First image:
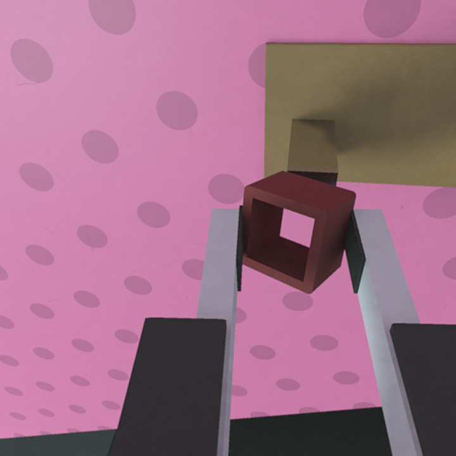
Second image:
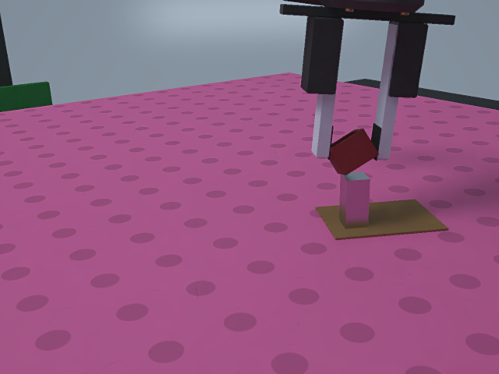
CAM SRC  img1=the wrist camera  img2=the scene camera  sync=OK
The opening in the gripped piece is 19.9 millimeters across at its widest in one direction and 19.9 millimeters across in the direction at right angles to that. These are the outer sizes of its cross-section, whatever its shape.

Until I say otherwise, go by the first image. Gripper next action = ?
Tilt the gripped piece's tail end 27° right and 20° farther from the camera, pivoting on its leading end. Move the gripped piece 3.6 mm closer to the camera. Then slide it straight on.
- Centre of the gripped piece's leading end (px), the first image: (310, 218)
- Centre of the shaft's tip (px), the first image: (310, 191)
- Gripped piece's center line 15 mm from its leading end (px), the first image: (286, 234)
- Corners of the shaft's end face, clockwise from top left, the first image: (287, 170), (338, 172), (332, 212), (284, 209)
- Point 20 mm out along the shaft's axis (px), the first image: (309, 232)
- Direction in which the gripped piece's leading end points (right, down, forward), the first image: [0.61, -0.32, 0.73]
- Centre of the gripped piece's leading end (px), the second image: (357, 164)
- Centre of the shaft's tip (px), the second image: (355, 176)
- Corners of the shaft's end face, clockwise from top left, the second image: (340, 173), (362, 171), (370, 179), (347, 180)
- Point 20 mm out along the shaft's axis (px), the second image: (356, 147)
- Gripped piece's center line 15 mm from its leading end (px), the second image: (346, 145)
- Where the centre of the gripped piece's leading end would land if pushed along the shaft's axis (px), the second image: (357, 177)
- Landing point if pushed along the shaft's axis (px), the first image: (310, 200)
